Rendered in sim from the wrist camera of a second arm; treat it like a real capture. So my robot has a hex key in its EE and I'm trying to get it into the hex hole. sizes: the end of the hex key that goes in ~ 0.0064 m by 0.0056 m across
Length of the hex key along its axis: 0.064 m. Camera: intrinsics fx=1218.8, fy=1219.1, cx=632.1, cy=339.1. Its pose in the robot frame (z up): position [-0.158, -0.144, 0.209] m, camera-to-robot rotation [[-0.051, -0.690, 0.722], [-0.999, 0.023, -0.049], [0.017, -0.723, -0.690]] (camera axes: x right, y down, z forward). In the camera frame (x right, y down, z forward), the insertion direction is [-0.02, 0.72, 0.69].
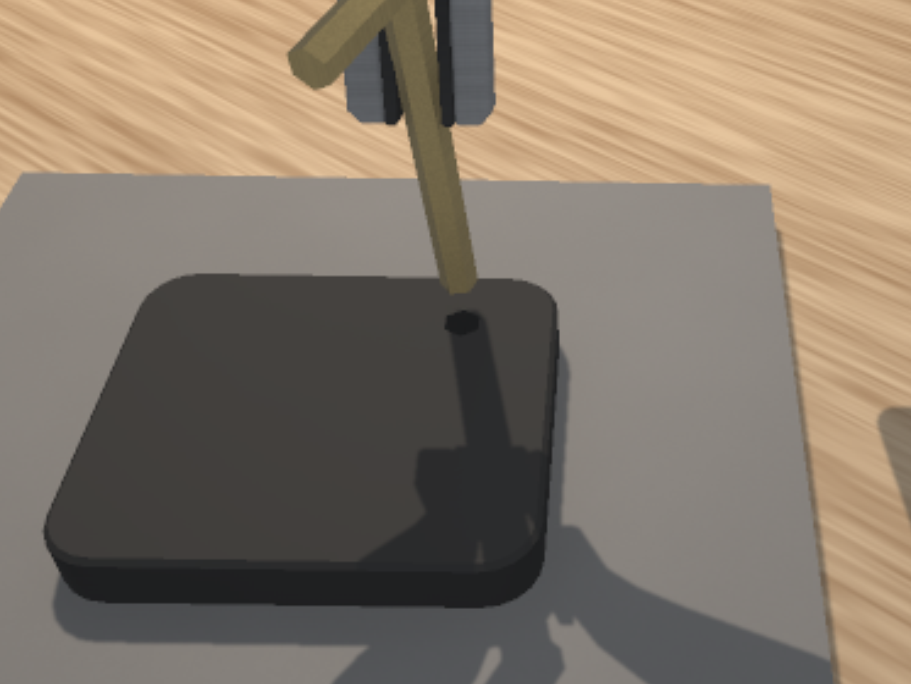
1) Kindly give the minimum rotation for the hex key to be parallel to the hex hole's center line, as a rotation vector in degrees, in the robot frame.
[3, 7, 0]

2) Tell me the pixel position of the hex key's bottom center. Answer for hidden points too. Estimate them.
(459, 282)

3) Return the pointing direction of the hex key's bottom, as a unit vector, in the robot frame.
[0.12, -0.05, -0.99]

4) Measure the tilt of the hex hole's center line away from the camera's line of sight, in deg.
47

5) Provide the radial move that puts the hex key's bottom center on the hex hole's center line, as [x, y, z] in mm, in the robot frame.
[-4.5, -0.2, 0.0]

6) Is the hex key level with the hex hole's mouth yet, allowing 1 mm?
no

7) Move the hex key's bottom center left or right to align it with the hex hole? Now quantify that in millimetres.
0.3 mm left

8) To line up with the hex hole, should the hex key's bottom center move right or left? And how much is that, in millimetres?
0.3 mm left

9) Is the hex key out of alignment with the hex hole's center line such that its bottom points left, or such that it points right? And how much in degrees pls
4° right

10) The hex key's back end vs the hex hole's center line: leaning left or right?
left

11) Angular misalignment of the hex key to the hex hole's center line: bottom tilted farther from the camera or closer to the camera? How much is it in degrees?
7° farther

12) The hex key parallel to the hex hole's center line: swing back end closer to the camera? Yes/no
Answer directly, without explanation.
no

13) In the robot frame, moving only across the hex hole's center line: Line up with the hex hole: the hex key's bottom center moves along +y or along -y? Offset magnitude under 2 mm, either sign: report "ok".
ok

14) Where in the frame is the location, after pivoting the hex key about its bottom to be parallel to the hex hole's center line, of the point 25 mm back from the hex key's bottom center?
(446, 162)

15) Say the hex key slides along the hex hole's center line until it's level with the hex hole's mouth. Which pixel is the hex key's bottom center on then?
(462, 305)

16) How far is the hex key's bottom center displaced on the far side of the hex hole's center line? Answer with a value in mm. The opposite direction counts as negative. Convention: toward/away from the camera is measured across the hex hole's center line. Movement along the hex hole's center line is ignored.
4.5

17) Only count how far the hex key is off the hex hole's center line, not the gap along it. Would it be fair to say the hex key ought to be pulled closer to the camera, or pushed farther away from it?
pulled

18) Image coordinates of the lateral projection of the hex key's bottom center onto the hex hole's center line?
(459, 299)

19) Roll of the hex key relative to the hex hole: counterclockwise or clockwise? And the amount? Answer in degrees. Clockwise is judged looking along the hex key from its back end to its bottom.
23° clockwise

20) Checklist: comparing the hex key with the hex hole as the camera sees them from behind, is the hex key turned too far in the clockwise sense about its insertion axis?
Yes

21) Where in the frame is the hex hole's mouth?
(462, 322)

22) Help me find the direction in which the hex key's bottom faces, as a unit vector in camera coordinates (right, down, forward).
[0.02, 0.63, 0.77]

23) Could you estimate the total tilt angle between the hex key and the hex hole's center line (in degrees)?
8
